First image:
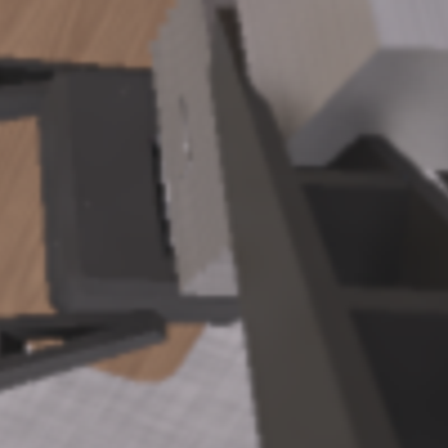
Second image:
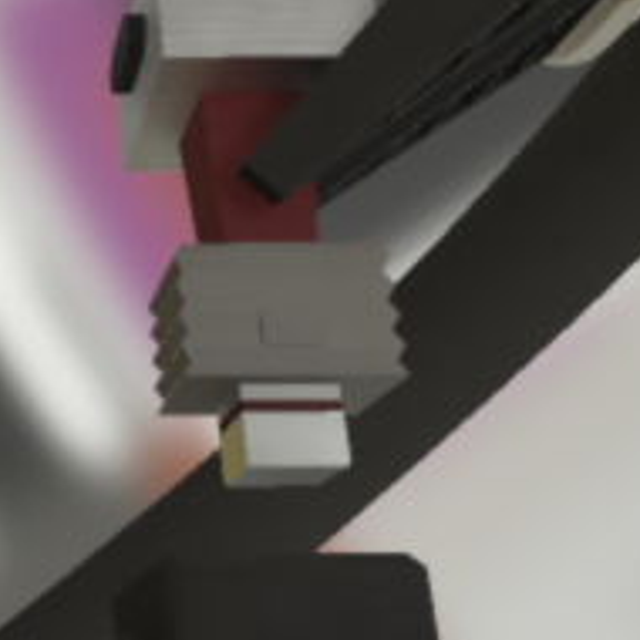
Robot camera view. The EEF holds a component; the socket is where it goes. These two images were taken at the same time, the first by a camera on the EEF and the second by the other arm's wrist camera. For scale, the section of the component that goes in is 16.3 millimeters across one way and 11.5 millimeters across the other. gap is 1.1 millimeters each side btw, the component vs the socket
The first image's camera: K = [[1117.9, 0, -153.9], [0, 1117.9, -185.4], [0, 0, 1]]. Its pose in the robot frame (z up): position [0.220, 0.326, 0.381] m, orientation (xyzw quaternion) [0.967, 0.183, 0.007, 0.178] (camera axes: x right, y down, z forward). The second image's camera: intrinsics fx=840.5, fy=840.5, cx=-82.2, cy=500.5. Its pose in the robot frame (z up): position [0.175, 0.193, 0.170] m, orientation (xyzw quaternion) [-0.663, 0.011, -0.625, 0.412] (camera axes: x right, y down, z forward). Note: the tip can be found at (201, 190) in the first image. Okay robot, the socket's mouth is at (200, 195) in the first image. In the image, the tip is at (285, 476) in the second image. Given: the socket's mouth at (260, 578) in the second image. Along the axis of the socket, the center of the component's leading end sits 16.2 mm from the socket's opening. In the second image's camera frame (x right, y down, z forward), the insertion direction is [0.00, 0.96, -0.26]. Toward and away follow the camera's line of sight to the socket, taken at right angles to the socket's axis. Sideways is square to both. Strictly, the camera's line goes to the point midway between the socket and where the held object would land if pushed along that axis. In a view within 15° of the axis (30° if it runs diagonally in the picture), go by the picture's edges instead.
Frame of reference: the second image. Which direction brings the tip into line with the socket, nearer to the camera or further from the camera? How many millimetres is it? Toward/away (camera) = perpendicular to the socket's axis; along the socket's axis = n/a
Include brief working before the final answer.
The second image: tip at (285, 476), socket at (260, 578)
The first image: tip at (201, 190), socket at (200, 195)
Let g be the gap along the axis, d the offset away from the second image's camera, and s the offset to the right in the second image
s ≈ 5.6 mm
In the second image it looks 16.5 mm out along the axis: 0.99 g - 0.16 d = 16.5
In the first image it looks -0.3 mm across the axis (right is positive): 0.92 d + 0.39 s = -0.3
Solving: g = 16.2 mm, d = -2.7 mm
So: further, 2.7 mm
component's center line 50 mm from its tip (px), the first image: (316, 62)
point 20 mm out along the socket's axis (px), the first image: (235, 157)
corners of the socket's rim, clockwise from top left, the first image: (152, 138), (233, 141), (251, 255), (165, 252)
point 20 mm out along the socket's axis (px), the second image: (247, 463)
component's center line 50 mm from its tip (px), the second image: (253, 213)
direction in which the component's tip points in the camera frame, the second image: [0.00, 0.97, -0.26]
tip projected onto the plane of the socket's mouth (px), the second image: (296, 573)
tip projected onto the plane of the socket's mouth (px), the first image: (175, 219)
